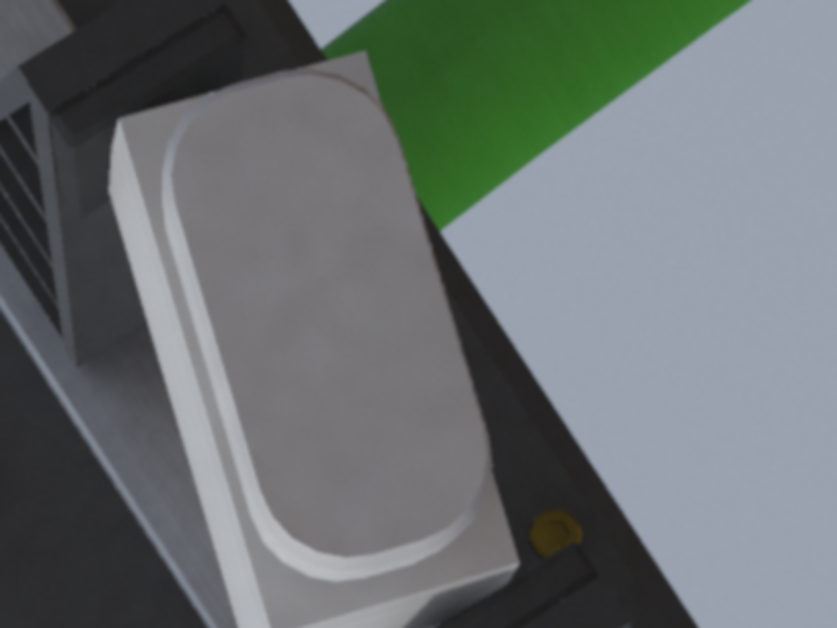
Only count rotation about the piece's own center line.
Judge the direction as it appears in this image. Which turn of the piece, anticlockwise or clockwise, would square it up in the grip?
anticlockwise
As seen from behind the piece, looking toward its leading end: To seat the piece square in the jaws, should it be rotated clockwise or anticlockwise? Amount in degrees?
clockwise, 16.6°
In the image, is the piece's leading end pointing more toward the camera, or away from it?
toward
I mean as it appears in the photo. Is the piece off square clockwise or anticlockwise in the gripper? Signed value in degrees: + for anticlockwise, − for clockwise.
-16.6
